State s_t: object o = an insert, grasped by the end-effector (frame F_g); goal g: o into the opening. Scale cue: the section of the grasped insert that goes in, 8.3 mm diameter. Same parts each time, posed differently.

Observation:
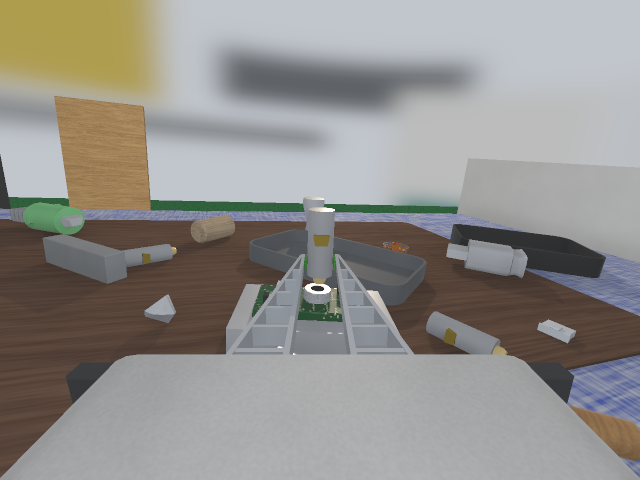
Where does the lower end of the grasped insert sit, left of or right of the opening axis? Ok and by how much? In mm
right, 1 mm

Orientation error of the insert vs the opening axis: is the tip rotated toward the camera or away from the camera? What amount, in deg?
0°

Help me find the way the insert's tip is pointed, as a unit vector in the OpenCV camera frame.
[-0.03, 0.96, 0.26]

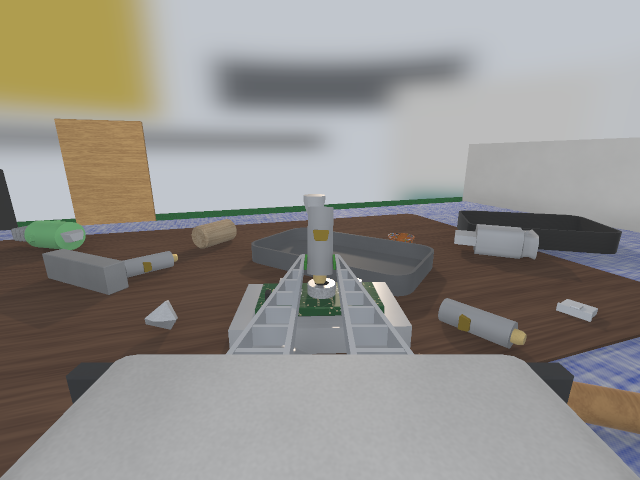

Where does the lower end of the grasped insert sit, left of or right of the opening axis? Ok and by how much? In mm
left, 1 mm

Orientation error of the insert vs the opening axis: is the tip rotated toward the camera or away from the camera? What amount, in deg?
toward, 13°

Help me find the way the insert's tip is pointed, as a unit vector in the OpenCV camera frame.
[-0.02, 1.00, 0.05]

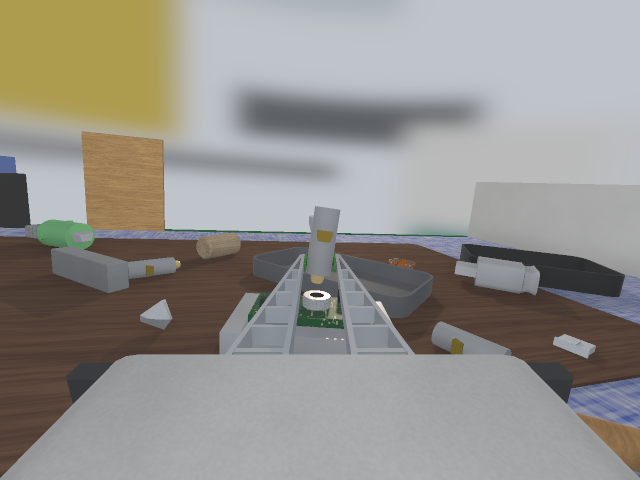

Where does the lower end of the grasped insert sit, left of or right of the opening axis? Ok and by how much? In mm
left, 1 mm

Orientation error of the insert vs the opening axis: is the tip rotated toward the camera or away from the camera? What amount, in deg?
toward, 5°

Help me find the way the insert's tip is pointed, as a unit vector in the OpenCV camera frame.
[-0.15, 0.99, 0.08]

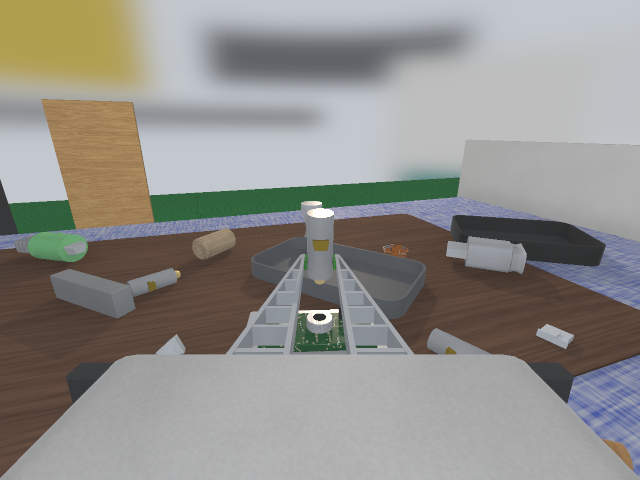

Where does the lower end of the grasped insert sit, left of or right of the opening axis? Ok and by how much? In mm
0 mm

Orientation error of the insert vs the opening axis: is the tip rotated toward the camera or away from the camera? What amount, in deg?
away, 5°

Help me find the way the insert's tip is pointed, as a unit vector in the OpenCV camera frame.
[-0.01, 0.91, 0.42]

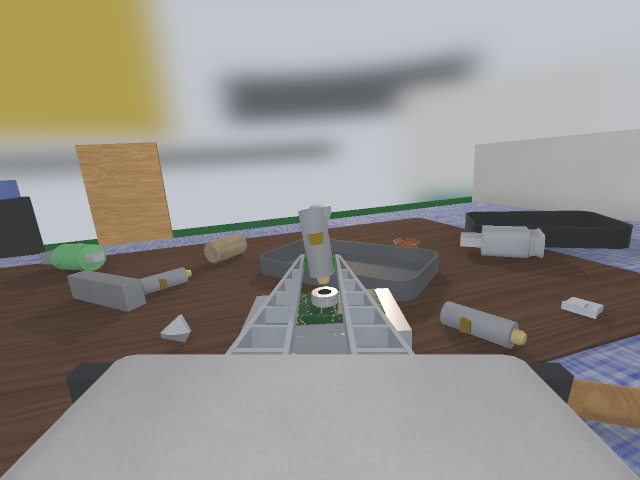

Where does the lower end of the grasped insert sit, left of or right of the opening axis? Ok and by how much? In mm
0 mm

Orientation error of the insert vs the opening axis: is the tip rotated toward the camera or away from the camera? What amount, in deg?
toward, 3°

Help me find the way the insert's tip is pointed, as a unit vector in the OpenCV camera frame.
[0.17, 0.97, 0.19]

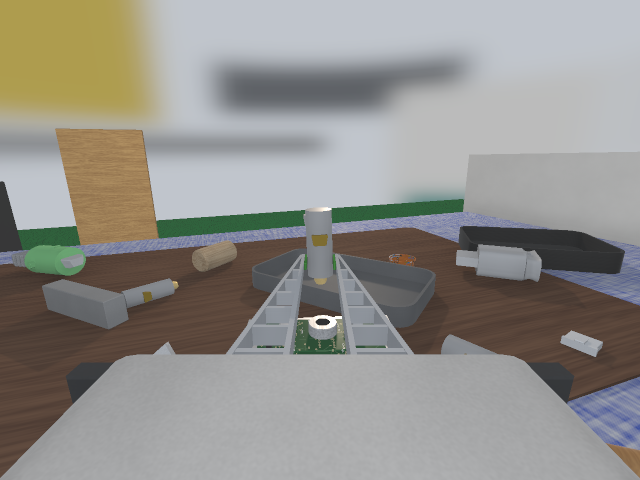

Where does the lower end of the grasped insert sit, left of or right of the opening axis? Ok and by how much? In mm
left, 1 mm

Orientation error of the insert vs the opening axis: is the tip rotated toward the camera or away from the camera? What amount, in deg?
0°

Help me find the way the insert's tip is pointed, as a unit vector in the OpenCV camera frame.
[0.03, 0.97, 0.25]

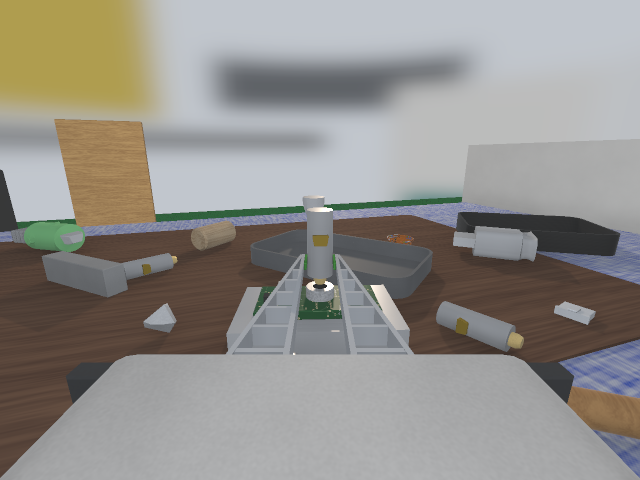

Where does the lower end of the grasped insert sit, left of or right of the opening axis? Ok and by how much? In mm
0 mm

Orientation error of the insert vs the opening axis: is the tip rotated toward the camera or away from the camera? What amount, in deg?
0°

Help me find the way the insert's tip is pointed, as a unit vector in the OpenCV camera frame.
[0.00, 0.96, 0.27]

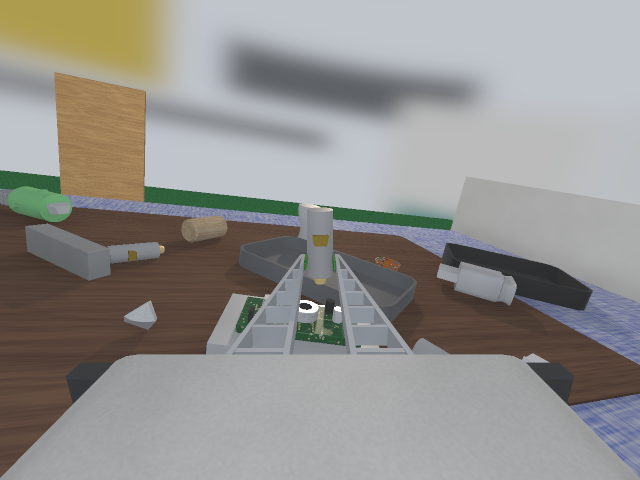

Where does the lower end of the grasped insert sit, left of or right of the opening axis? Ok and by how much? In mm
right, 7 mm

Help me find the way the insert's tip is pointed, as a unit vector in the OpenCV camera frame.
[0.00, 0.96, 0.27]
